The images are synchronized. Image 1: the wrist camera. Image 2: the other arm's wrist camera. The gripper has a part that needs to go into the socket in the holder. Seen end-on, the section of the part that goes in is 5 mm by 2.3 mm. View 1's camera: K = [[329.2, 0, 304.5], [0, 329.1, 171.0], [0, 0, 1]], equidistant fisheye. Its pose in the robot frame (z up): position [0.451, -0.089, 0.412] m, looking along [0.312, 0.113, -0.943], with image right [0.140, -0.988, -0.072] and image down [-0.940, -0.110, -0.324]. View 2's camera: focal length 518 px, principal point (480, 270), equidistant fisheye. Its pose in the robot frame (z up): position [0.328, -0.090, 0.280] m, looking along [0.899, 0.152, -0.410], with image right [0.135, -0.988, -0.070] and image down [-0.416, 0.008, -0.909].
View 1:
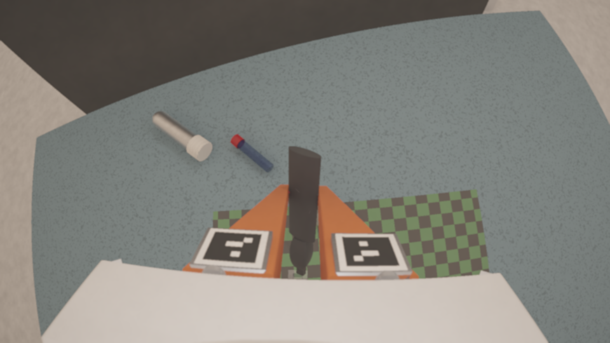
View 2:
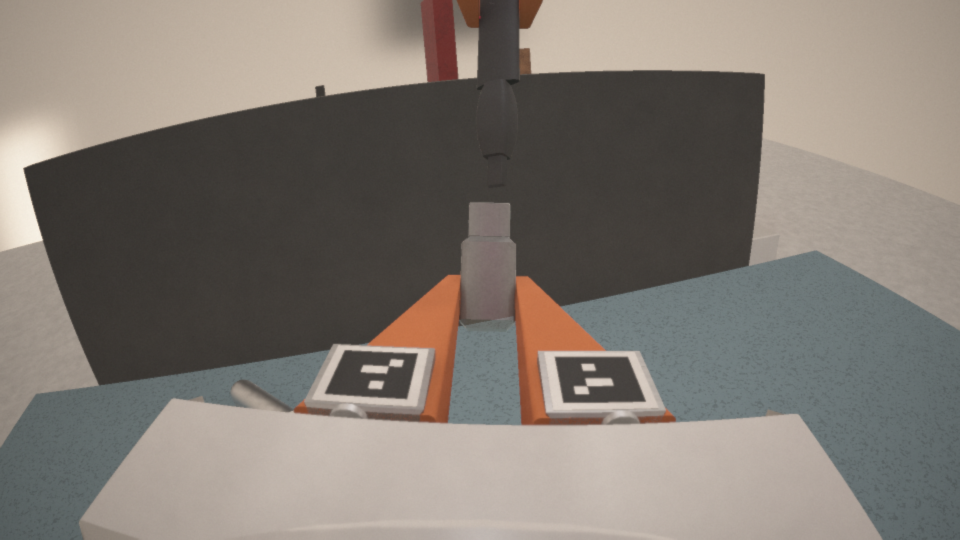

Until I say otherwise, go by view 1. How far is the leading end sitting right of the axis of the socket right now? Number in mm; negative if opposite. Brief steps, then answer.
Leading end at (300, 273), socket at (297, 275)
Gap along the axis ≈ 4.9 mm
Pushed straight in, it lands at (300, 278)
Its miss has a component of 2.8 px right
Scale that way ≈ 1.96 px/mm
Offset = 2.8 / 1.96 = 1.4 mm
Final answer: 1.4
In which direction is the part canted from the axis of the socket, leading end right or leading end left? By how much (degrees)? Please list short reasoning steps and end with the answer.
Leading end at (300, 273)
50 mm back along its center line: (302, 201)
If it were straight, that would be at (303, 194)
The difference has a component of 0.1 px right
At about 2.55 px/mm, that's 0.1 / 2.55 = 0.0 mm
Its tail end leans asin(0.0 / 50) = 0° that way
Final answer: 0 degrees
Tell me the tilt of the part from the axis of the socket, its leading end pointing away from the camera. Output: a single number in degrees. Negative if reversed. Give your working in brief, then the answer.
Leading end at (300, 273)
50 mm back along its center line: (302, 201)
If it were straight, that would be at (303, 194)
The difference has a component of 6.0 px towards the camera
At about 1.6 px/mm, that's 6.0 / 1.6 = 3.8 mm
Its tail end leans asin(3.8 / 50) = 4° that way, so its leading end points away from the camera
Final answer: 4
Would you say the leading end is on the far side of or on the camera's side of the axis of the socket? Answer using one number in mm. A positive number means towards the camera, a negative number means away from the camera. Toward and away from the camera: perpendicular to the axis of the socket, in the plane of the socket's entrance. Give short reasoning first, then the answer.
View 1: leading end at (300, 273), socket at (297, 275)
View 2: leading end at (496, 185), socket at (489, 207)
Let g be the gap along the axis, d the offset away from view 1's camera, and s the offset to the right in view 1
s ≈ 1.4 mm
In view 1 it looks 1.1 mm out along the axis: 0.61 g + 0.79 d - 0.01 s = 1.1
In view 2 it looks 5.4 mm out along the axis: 0.94 g - 0.33 d = 5.4
Solving: g = 4.9 mm, d = -2.4 mm
Final answer: 2.4
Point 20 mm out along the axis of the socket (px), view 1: (298, 249)
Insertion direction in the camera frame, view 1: [-0.03, 0.83, 0.56]
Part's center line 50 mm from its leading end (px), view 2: (498, 21)
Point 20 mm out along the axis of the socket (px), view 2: (491, 136)
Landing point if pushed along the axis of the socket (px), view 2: (495, 204)
